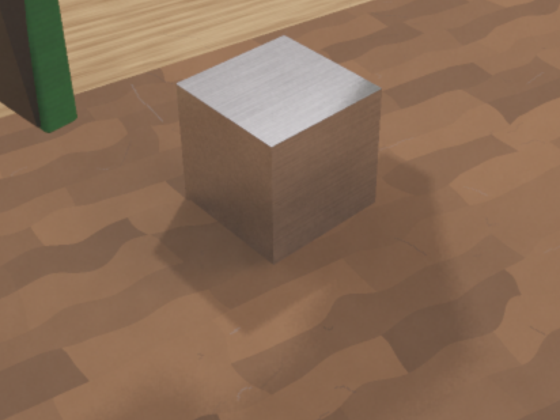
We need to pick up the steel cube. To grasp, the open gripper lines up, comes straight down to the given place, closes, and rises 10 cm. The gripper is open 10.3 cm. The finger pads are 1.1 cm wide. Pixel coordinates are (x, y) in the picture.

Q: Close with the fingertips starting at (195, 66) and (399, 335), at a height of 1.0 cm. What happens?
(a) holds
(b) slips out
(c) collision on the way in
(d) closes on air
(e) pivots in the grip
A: a
